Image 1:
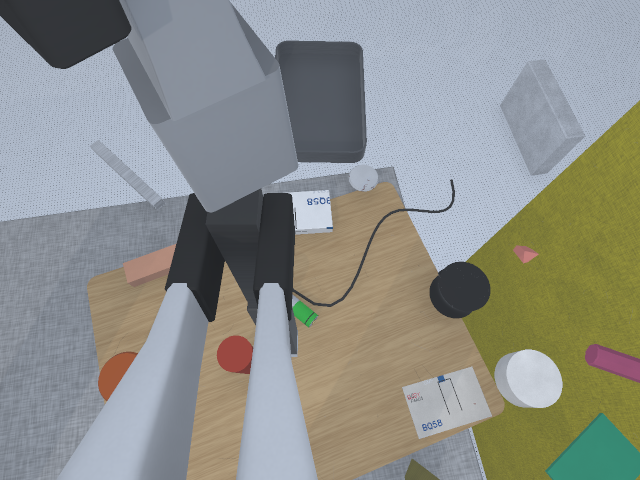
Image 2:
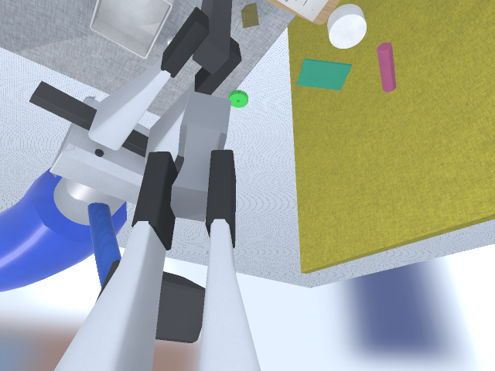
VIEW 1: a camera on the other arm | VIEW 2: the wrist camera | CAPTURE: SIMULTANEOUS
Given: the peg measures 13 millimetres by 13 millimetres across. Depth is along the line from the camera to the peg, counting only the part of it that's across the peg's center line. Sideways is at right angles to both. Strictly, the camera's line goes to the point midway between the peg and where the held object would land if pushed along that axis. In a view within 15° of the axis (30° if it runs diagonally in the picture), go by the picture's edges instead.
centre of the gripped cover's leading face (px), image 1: (234, 156)
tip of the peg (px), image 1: (233, 202)
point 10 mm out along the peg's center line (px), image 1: (225, 180)
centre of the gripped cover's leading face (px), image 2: (208, 111)
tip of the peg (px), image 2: (210, 58)
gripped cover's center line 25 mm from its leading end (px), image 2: (200, 150)
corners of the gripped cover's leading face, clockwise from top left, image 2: (189, 89), (232, 99), (224, 130), (186, 122)
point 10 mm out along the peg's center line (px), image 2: (209, 70)
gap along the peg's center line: 27 mm
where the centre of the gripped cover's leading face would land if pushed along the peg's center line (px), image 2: (212, 75)
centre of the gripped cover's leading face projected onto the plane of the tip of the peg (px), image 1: (255, 226)

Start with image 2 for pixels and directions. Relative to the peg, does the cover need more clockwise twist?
Yes.

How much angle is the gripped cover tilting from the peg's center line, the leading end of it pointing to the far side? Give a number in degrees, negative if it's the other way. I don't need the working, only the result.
1.7

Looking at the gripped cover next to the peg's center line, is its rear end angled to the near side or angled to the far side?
near side

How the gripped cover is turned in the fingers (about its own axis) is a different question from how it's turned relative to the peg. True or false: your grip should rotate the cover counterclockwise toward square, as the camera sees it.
True

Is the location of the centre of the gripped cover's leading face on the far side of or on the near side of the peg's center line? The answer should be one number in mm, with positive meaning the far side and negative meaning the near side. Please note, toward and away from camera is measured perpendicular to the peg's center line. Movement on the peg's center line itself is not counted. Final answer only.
9

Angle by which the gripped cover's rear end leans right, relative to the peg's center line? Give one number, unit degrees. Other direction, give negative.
-3.5

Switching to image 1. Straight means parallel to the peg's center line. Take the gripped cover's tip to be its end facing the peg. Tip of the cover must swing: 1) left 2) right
1

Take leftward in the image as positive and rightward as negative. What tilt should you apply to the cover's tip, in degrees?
3.8°
